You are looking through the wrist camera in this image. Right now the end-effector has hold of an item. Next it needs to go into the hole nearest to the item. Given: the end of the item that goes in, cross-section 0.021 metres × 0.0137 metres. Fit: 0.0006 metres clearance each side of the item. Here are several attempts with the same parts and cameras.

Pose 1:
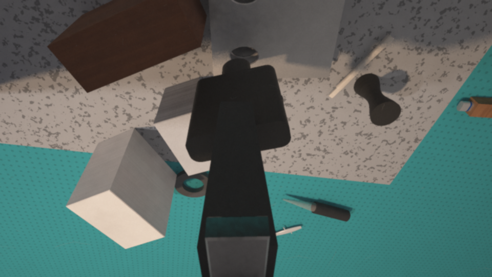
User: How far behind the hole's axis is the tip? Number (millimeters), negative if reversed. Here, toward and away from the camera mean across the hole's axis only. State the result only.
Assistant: -1.7
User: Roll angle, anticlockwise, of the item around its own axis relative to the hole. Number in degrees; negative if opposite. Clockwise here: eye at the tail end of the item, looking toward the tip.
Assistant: 13

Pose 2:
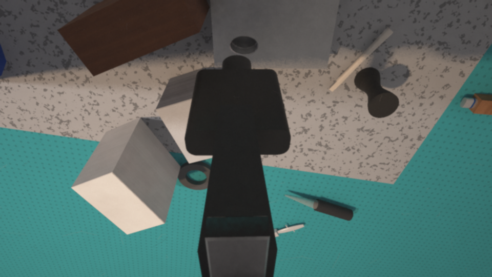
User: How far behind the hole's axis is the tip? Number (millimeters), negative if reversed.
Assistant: -0.1
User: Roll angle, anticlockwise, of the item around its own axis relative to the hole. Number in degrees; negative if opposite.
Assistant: 0

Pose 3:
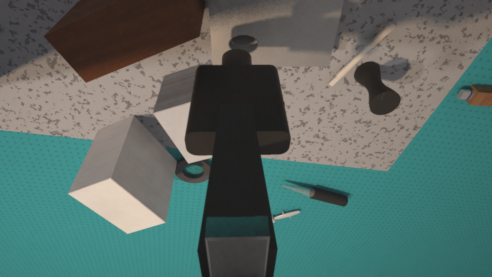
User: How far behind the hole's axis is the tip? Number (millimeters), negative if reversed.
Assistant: -2.6
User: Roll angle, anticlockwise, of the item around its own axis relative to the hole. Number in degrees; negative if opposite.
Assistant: 0

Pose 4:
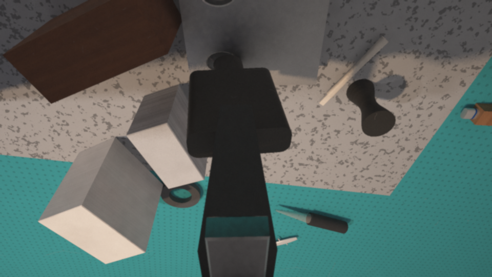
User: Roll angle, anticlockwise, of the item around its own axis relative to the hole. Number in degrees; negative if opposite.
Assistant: -1

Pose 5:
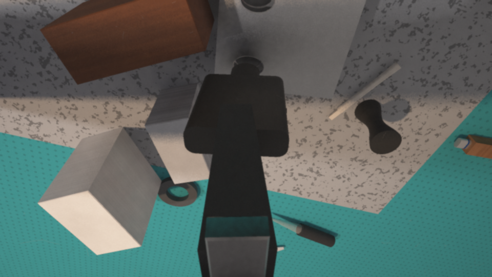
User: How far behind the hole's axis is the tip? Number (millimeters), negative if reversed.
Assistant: 0.8
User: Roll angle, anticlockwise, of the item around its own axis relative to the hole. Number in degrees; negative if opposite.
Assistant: 6

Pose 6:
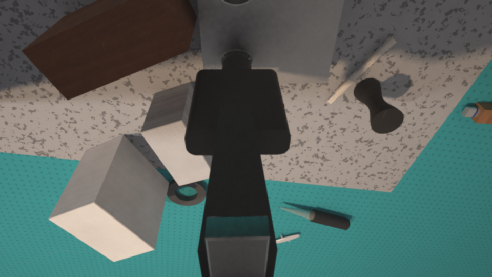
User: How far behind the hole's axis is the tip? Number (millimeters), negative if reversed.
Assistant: 0.0
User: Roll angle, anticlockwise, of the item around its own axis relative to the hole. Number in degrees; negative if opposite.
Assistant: 0

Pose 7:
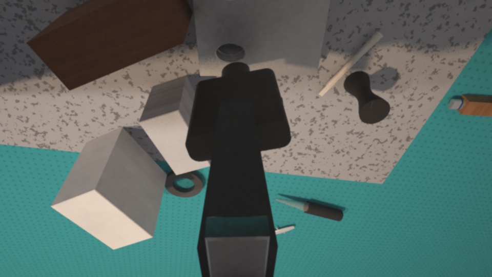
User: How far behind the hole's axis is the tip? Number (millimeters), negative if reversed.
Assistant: 4.6
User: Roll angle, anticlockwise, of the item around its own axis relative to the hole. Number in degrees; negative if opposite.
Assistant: 11

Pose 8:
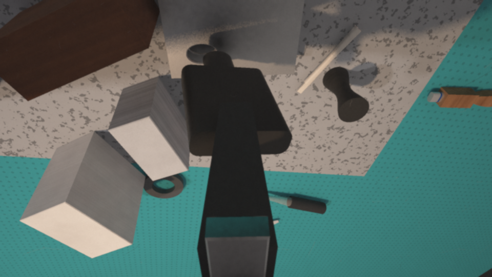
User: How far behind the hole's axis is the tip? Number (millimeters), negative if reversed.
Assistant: -1.0
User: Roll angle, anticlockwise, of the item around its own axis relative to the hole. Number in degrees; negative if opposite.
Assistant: -10
